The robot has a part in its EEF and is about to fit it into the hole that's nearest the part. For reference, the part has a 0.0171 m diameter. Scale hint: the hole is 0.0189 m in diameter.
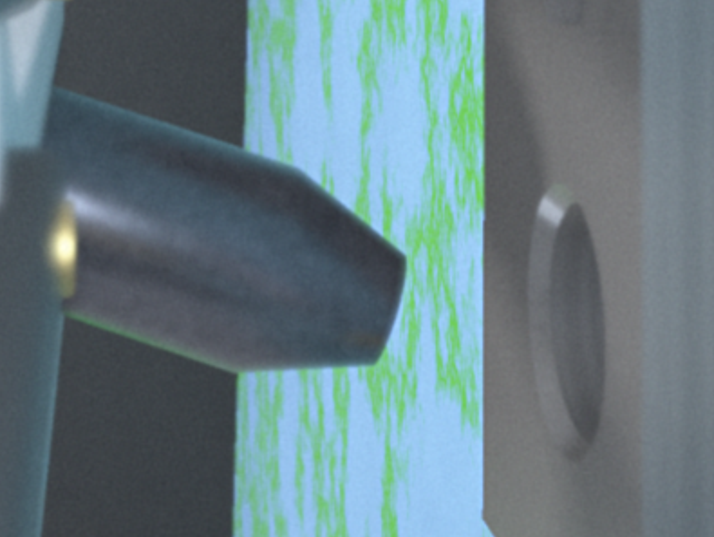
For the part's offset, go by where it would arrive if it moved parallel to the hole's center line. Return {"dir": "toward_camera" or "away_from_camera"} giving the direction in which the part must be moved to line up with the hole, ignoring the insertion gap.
{"dir": "away_from_camera"}
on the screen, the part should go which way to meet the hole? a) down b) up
a
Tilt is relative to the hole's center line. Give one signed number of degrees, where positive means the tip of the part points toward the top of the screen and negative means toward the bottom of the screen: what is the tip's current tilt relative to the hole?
-17.7
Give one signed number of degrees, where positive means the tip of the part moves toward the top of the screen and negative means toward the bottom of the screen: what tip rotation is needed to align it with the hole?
17.7
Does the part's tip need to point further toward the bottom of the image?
No
